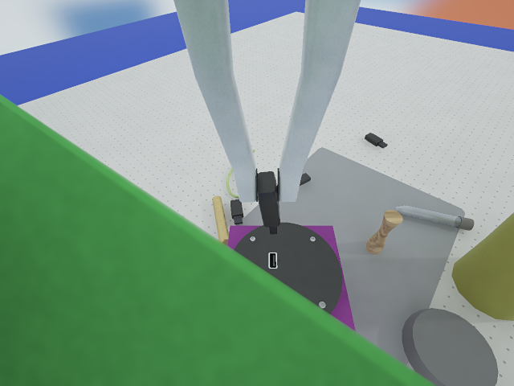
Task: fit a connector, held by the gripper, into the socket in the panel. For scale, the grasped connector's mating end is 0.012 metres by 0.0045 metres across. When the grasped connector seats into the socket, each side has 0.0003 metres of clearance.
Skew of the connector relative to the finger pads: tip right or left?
Right
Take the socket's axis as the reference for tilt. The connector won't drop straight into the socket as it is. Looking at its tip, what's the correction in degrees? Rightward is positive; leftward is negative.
-6°
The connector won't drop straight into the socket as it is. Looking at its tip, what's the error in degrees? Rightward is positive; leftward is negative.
+6°
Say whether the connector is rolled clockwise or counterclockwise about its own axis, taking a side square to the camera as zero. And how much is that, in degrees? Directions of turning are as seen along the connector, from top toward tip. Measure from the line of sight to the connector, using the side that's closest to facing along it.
Clockwise, 6°
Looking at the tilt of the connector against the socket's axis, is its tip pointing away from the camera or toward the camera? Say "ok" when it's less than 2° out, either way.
ok
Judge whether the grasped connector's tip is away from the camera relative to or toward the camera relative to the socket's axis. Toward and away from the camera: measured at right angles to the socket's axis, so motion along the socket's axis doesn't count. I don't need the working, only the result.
Toward
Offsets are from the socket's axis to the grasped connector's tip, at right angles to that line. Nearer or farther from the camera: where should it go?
farther
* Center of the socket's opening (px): (272, 260)
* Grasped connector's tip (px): (273, 226)
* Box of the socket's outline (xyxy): [269, 253, 276, 267]
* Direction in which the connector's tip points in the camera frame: [0.15, 0.66, 0.73]
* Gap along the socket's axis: 56.1 mm
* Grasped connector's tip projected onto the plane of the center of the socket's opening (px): (272, 264)
